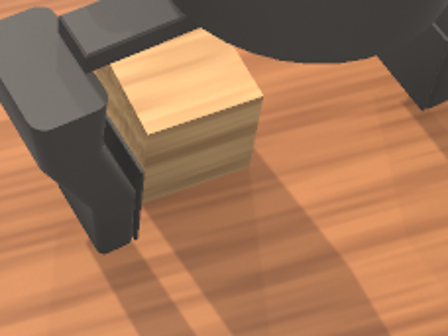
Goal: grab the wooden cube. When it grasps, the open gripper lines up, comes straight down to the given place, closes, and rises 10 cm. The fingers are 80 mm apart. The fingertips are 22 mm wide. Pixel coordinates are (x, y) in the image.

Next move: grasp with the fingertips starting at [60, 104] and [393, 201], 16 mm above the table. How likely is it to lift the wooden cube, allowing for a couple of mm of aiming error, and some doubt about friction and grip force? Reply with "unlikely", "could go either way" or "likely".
could go either way
